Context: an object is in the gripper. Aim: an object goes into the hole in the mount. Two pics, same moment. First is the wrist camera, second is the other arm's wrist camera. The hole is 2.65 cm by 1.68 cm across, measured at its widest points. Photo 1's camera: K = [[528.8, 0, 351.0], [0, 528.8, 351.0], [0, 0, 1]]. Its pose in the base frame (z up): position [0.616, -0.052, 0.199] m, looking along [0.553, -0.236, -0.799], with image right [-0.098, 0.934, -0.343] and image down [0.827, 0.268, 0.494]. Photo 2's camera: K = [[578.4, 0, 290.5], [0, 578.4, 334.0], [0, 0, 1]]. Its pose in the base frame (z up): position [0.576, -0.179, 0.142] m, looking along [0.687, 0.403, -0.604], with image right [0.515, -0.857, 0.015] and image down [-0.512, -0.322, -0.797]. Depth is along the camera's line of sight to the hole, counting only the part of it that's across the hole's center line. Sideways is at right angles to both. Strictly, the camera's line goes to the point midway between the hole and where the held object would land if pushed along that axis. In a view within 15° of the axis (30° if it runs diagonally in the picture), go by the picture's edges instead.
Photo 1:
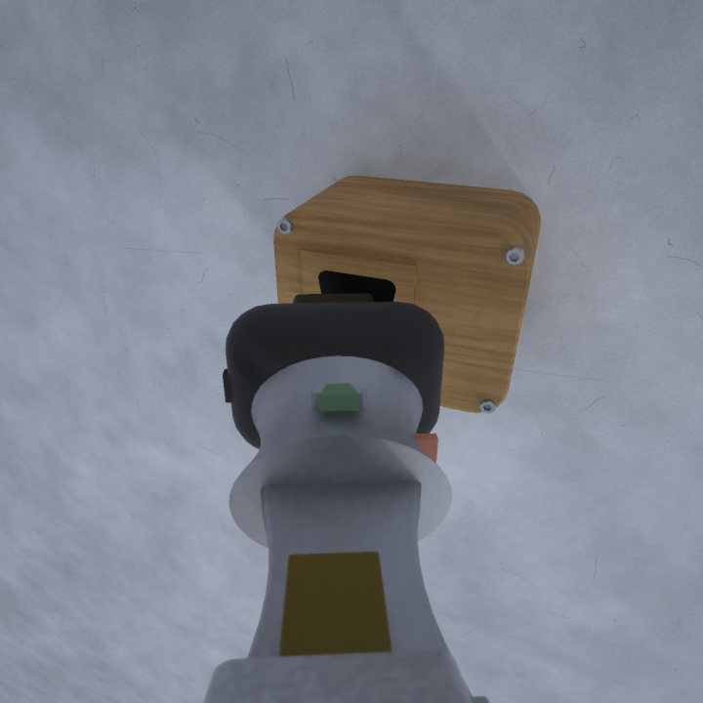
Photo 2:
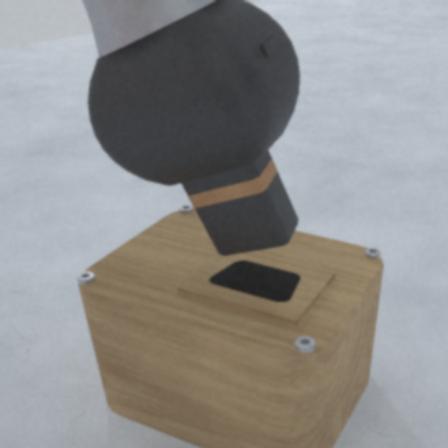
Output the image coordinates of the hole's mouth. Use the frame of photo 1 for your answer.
[356, 298]
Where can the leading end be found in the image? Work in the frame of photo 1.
[333, 314]
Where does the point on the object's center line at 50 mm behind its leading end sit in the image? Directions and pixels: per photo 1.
[336, 394]
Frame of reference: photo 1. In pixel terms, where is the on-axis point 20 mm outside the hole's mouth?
[333, 326]
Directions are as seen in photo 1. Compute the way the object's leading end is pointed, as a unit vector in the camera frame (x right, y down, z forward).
[-0.05, -0.42, 0.91]
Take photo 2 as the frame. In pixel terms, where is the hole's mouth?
[257, 279]
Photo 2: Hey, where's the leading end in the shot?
[262, 238]
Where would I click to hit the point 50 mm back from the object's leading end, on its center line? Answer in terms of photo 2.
[175, 57]
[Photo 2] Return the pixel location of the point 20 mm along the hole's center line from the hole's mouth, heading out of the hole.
[256, 217]
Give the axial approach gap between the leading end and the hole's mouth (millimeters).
14.5 mm
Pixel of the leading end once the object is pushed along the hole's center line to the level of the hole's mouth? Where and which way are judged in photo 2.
[263, 282]
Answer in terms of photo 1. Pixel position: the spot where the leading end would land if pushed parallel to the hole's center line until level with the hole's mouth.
[349, 295]
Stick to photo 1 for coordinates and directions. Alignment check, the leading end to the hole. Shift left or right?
right
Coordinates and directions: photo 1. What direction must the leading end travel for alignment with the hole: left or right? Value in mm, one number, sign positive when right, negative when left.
+2.3
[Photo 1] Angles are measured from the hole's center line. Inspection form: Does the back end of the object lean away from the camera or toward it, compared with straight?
The back end leans 19° toward the camera.
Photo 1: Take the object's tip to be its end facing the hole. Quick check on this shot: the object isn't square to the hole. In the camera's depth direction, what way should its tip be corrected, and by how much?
Toward the camera, 19°
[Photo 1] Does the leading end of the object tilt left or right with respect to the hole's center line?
left
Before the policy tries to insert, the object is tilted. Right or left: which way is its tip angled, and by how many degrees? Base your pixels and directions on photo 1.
Left, 14 degrees
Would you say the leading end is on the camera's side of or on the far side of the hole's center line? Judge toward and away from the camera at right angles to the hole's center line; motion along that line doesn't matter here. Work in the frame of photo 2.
camera's side
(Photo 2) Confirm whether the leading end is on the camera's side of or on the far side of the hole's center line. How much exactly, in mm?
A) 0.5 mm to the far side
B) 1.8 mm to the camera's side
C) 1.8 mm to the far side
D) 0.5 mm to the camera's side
B
